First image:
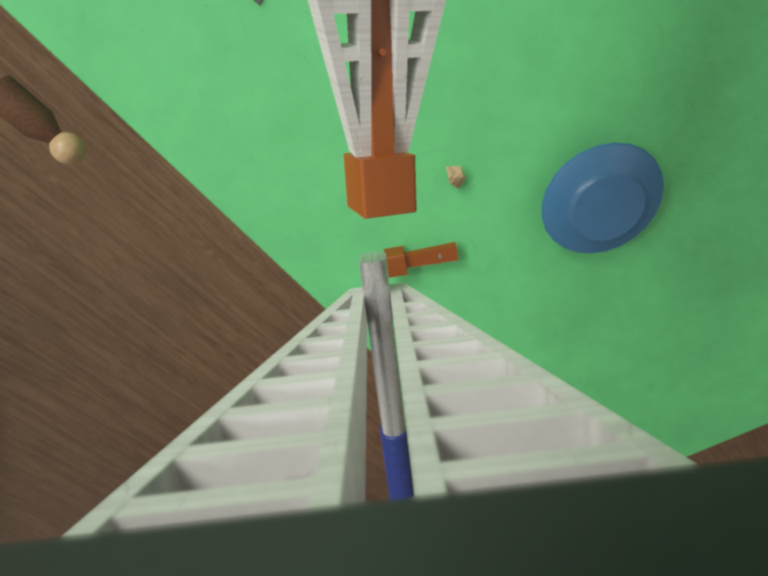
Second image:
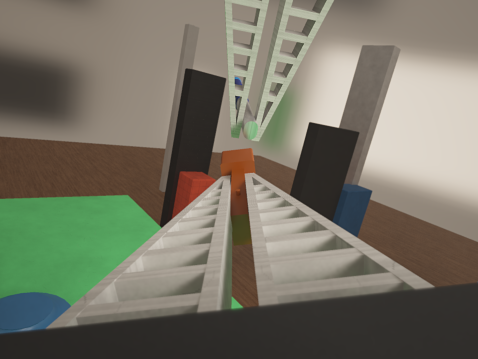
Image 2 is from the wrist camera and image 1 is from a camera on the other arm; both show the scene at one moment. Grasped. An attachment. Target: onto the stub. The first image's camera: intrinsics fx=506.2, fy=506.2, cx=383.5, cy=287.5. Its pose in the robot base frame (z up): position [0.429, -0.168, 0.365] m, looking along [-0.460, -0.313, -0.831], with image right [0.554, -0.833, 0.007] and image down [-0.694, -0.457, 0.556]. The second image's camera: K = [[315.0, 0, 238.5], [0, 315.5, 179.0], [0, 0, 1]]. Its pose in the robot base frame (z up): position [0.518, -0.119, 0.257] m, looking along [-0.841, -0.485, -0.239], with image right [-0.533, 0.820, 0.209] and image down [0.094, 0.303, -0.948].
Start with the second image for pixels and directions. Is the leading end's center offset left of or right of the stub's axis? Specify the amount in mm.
10.7 mm left
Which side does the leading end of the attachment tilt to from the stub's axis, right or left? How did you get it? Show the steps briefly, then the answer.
Leading end at (238, 166)
50 mm back along its center line: (240, 217)
If it were straight, that would be at (248, 218)
The difference has a component of 6.9 px left
At about 2.48 px/mm, that's 6.9 / 2.48 = 2.8 mm
Its tail end leans asin(2.8 / 50) = 3° that way, so its leading end points right
=> right
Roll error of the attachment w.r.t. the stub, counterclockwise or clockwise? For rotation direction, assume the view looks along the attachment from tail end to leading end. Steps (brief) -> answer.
Across its leading end, its midline runs from (223, 167) to (254, 164)
Matched to the stub, that would run from (223, 163) to (253, 168)
So it's rolled about 17° counterclockwise
=> counterclockwise
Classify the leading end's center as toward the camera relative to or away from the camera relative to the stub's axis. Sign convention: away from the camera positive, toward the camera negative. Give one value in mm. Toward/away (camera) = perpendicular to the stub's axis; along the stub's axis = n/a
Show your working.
The second image: leading end at (238, 166), stub at (250, 130)
The first image: leading end at (380, 209), stub at (372, 257)
Let g be the gap along the axis, d the offset away from the second image's camera, and s the offset to the right in the second image
s ≈ -10.7 mm
In the second image it looks 16.0 mm out along the axis: 0.34 g + 0.94 d + 0.08 s = 16.0
In the first image it looks 14.1 mm out along the axis: 0.95 g + 0.28 d - 0.11 s = 14.1
Solving: g = 9.3 mm, d = 14.6 mm
=> 14.6
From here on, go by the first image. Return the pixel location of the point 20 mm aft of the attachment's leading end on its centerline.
(377, 141)
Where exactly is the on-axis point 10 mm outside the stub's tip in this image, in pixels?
(367, 222)
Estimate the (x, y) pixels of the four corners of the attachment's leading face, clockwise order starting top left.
(346, 206), (395, 200), (418, 212), (364, 219)
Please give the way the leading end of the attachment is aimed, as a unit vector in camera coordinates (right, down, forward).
[0.05, 0.93, 0.37]
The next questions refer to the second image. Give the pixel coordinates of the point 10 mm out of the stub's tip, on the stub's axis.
(252, 136)
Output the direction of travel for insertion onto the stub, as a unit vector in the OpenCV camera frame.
[-0.07, -0.46, 0.88]
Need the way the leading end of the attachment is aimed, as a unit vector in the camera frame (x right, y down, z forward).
[-0.01, -0.45, 0.89]
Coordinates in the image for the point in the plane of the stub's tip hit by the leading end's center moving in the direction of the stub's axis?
(237, 159)
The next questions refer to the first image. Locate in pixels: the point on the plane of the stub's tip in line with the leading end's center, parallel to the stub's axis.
(384, 238)
